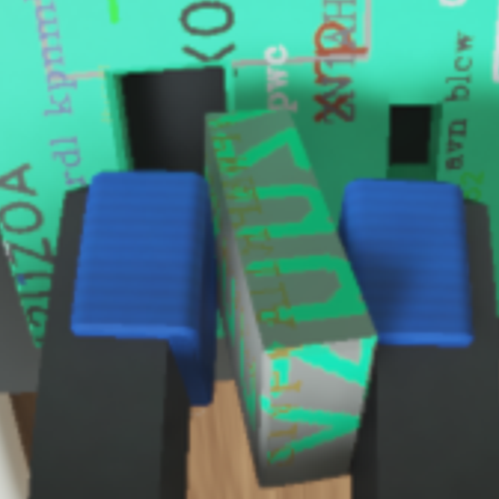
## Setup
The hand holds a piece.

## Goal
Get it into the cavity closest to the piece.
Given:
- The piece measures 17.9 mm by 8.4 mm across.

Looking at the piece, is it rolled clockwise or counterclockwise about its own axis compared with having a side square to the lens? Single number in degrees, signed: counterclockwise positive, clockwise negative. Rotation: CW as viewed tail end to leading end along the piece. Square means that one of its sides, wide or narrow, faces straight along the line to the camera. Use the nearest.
-13.8
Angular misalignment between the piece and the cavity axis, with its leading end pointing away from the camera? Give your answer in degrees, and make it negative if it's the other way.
-4.5
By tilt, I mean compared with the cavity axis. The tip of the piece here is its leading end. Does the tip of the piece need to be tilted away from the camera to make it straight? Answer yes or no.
yes
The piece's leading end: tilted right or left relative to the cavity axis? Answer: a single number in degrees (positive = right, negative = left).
-8.7
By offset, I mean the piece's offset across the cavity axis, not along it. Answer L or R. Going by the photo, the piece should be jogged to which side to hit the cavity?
L
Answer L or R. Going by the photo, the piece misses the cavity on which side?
R
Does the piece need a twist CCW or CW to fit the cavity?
It needs a 4.4° twist CCW.
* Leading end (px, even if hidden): [243, 179]
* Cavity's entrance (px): [177, 158]
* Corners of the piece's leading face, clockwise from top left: [210, 115], [281, 110], [273, 236], [210, 243]
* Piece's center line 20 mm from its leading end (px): [280, 310]
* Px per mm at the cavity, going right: 8.7
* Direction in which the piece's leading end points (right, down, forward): [-0.26, -0.68, 0.69]
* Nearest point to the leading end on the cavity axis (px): [174, 186]
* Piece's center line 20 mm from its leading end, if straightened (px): [247, 298]
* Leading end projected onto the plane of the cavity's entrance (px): [243, 152]
